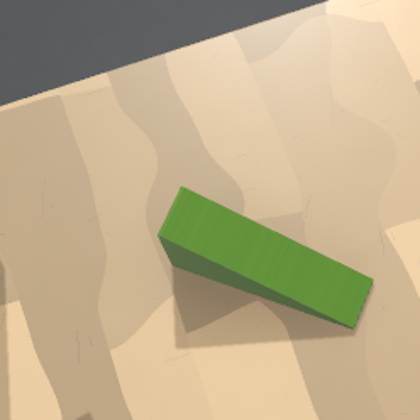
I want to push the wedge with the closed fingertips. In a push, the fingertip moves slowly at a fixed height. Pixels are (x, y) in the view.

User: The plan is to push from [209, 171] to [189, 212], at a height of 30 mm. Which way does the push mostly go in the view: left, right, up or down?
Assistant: down

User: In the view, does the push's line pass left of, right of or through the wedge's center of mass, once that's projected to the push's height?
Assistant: Left of it

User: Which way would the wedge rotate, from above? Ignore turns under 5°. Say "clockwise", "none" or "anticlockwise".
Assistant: anticlockwise
